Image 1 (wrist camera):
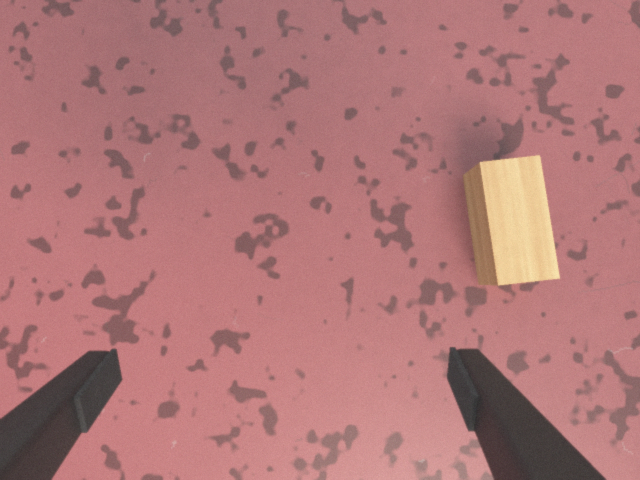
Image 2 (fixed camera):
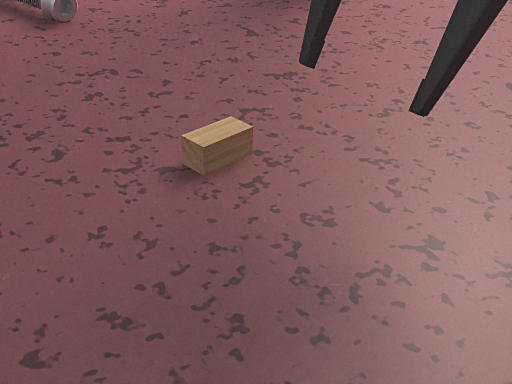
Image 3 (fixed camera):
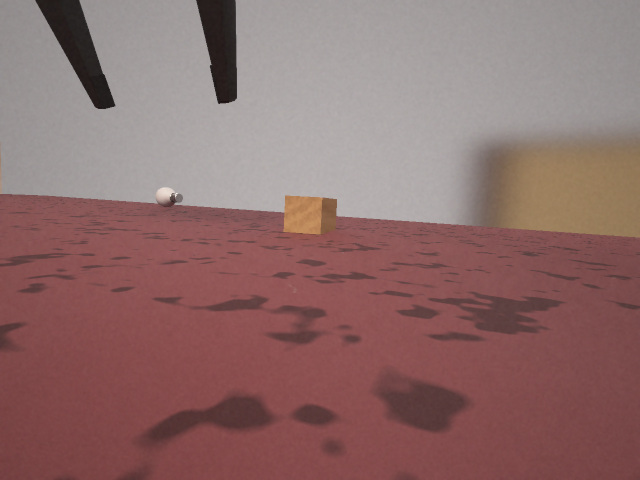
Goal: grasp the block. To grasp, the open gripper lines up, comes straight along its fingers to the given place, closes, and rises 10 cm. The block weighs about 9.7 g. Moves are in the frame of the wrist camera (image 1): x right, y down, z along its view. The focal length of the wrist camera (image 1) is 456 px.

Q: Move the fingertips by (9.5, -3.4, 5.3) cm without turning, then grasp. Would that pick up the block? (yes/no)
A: yes
